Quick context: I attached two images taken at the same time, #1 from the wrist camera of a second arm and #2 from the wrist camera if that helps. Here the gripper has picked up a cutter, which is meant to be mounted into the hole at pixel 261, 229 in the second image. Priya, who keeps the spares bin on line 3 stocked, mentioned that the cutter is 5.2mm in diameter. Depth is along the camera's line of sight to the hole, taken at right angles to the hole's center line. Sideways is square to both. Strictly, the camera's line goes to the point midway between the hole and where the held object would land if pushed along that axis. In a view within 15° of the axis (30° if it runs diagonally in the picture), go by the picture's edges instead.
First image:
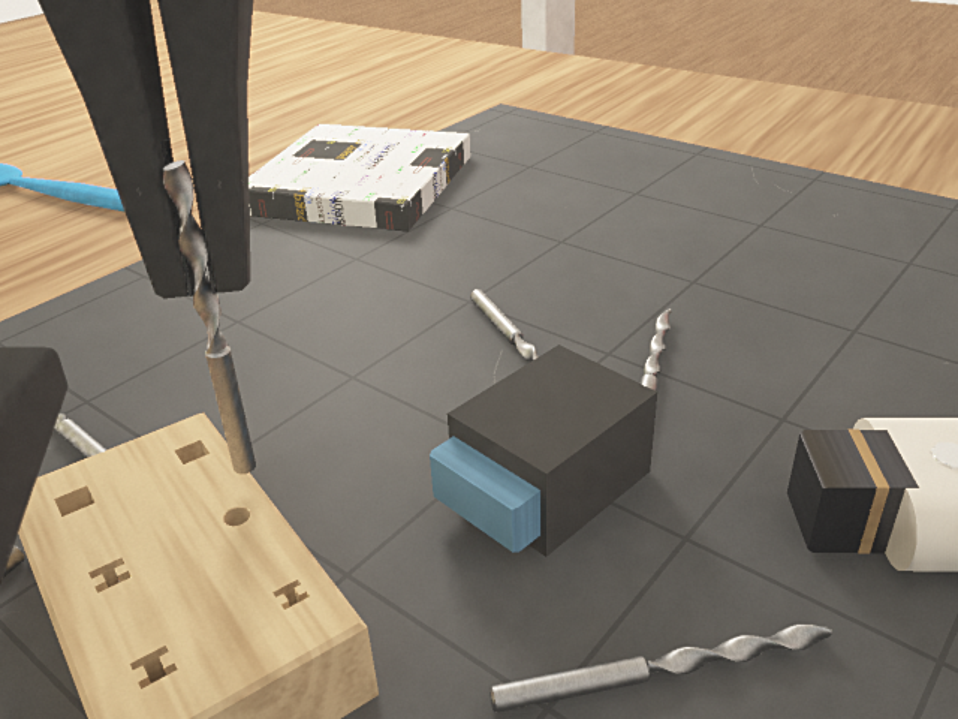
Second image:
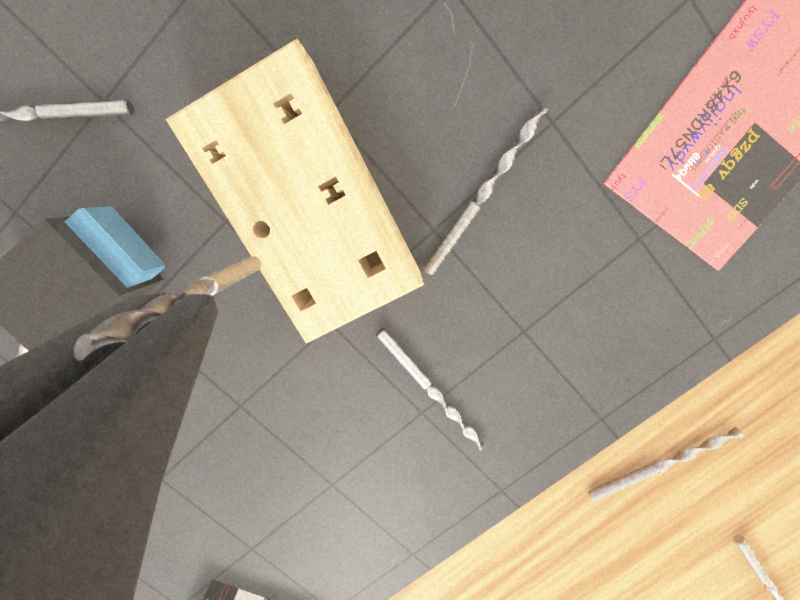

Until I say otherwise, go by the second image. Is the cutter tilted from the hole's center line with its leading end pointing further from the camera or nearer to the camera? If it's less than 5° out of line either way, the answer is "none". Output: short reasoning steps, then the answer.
Leading end at (254,263)
50 mm back along its center line: (170,304)
If it were straight, that would be at (172,305)
The difference has a component of 2.4 px further from the camera
At about 4.26 px/mm, that's 2.4 / 4.26 = 0.6 mm
Its tail end leans asin(0.6 / 50) = 1° that way, so its leading end points nearer to the camera
So: none
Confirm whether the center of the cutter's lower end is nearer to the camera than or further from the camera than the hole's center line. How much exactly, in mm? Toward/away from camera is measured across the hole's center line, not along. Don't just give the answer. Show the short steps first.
The second image: leading end at (254,263), hole at (261,229)
The first image: leading end at (245,468), hole at (236,516)
Let g be the gap along the axis, d the offset away from the second image's camera, and s the offset downward in the second image
s ≈ 9.6 mm
In the second image it looks 6.0 mm out along the axis: 0.34 g + 0.93 d - 0.09 s = 6.0
In the first image it looks 10.1 mm out along the axis: 0.75 g + 0.08 d + 0.66 s = 10.1
Solving: g = 4.4 mm, d = 5.8 mm
So: further, 5.8 mm
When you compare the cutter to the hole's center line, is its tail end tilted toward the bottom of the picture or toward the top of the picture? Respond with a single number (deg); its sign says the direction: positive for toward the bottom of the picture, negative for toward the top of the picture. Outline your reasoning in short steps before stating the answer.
Leading end at (254,263)
50 mm back along its center line: (170,304)
If it were straight, that would be at (172,305)
The difference has a component of 1.3 px toward the top of the picture
At about 4.67 px/mm, that's 1.3 / 4.67 = 0.3 mm
Its tail end leans asin(0.3 / 50) = 0° that way
So: 0
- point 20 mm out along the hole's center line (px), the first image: (218,447)
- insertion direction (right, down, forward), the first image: [0.04, 0.83, 0.56]
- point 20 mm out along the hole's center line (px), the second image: (238,236)
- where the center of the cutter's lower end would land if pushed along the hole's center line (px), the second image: (258,261)
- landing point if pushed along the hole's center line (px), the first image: (248,482)
